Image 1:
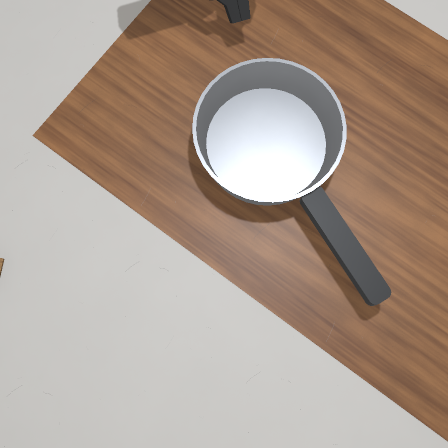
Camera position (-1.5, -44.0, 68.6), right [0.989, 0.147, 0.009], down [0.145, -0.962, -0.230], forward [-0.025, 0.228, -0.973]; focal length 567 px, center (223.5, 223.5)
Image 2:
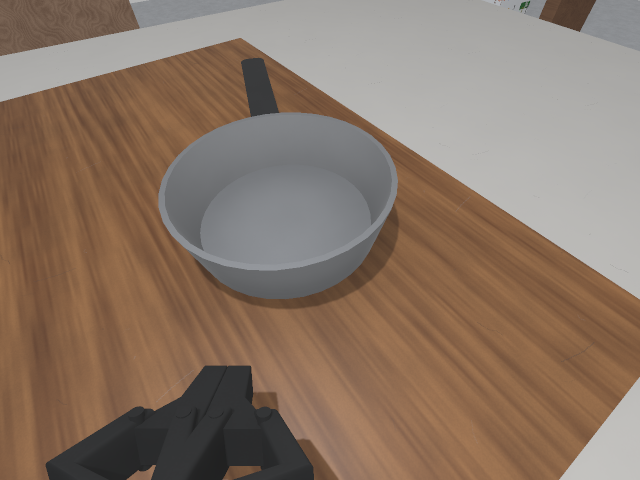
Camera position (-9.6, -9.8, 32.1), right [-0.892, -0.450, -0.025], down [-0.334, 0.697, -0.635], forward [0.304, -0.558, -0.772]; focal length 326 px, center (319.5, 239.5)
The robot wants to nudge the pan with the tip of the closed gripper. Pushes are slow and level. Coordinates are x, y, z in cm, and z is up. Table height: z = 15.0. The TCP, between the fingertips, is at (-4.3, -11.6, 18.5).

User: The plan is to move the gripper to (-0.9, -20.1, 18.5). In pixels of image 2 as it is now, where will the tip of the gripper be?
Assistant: (270, 215)

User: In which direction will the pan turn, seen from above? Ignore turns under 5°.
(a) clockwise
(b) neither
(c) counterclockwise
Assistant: b
